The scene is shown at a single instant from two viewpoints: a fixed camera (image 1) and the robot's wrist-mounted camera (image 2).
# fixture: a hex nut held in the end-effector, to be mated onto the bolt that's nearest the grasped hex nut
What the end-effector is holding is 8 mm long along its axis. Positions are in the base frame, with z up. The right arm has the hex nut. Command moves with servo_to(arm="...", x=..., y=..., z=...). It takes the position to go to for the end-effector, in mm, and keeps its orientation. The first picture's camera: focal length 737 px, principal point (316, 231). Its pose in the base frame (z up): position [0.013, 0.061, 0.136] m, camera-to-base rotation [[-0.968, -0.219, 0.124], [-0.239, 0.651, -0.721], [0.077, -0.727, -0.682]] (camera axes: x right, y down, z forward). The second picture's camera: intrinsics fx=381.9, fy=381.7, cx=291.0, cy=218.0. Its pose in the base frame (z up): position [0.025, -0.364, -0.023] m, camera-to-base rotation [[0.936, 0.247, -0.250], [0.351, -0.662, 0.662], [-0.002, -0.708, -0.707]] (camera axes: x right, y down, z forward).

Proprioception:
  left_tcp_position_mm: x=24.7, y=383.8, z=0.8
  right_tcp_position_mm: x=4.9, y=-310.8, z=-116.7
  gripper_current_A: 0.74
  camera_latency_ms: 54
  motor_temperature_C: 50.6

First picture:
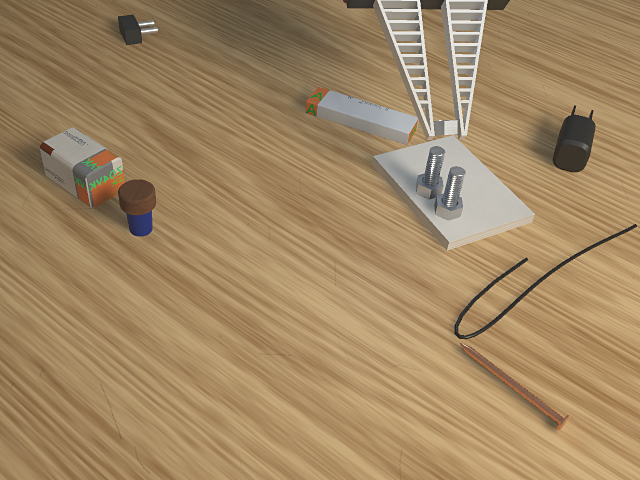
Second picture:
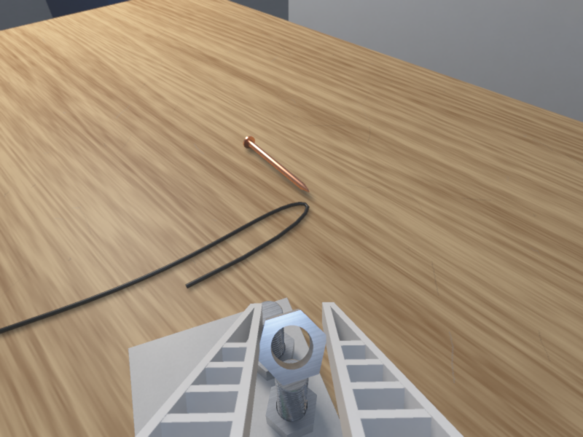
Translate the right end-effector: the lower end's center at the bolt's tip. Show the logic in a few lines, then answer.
Now at x=4.9, y=-310.8, z=-116.7
Move by x=1.3, y=-2.6, z=-13.9
x: 4.9 + 1.3 = 6.2
y: -310.8 - 2.6 = -313.4
z: -116.7 - 13.9 = -130.6
Final answer: servo_to(arm="right", x=6.2, y=-313.4, z=-130.6)
